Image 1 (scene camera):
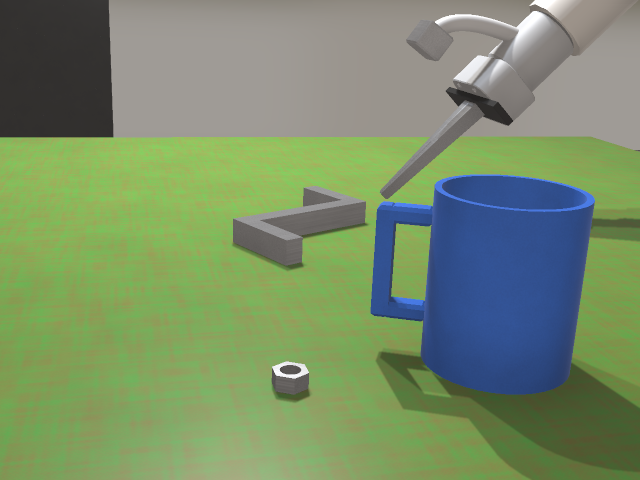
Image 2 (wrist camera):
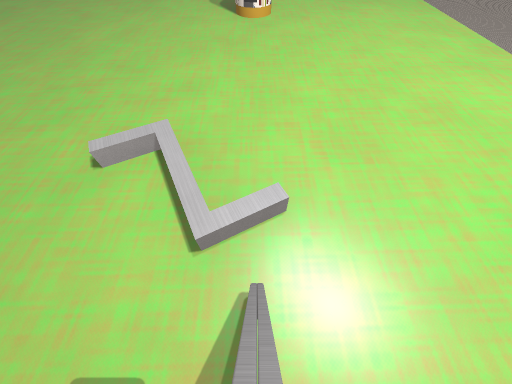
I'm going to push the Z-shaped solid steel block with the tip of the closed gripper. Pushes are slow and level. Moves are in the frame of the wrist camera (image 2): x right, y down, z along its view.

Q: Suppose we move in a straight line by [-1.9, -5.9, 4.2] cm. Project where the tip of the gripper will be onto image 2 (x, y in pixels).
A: [230, 181]

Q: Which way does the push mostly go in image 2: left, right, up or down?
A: up

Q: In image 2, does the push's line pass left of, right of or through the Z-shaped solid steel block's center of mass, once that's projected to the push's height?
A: Right of it

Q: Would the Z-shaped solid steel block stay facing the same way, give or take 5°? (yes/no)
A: no

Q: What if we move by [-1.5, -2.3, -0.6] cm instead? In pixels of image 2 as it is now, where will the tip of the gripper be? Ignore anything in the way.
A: [227, 248]

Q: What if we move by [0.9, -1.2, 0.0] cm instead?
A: [273, 266]

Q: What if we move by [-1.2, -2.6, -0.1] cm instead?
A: [234, 239]
